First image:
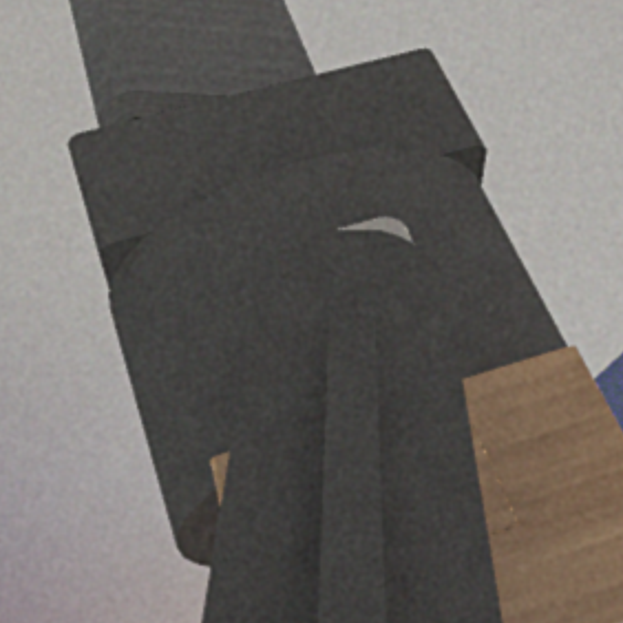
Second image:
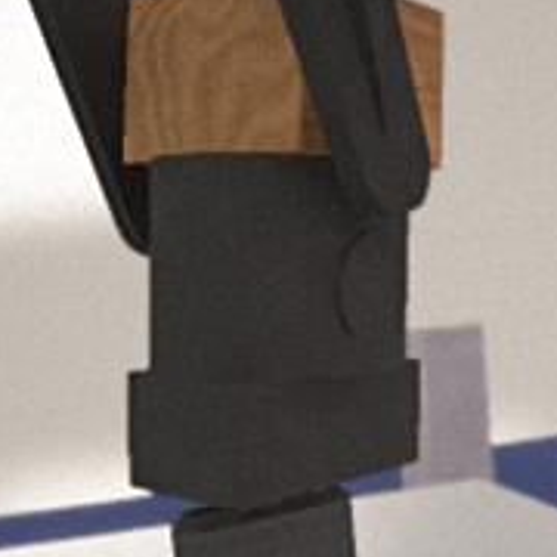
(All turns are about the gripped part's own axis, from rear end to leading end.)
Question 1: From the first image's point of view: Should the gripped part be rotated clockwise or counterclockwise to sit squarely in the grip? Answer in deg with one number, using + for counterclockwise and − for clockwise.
-2
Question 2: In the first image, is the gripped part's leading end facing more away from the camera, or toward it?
away
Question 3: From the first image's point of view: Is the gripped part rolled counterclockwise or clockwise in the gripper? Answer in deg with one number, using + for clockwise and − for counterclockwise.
-2
